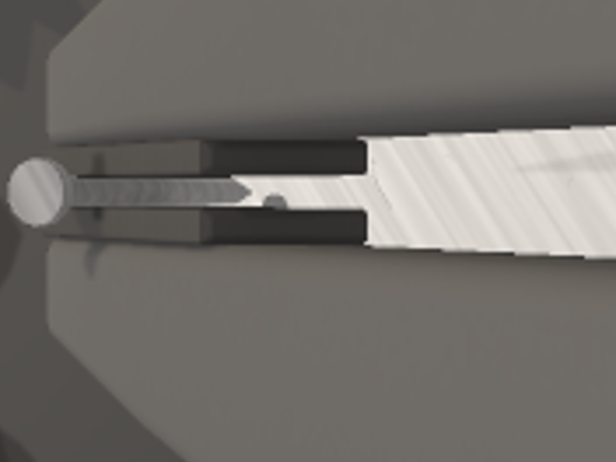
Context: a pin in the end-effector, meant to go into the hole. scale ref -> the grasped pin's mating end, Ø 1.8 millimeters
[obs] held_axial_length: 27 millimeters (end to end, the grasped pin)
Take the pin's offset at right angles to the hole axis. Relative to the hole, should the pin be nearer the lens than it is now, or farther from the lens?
Farther

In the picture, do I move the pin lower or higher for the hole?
Move it lower in the picture.

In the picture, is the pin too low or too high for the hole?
It's too high in the picture.
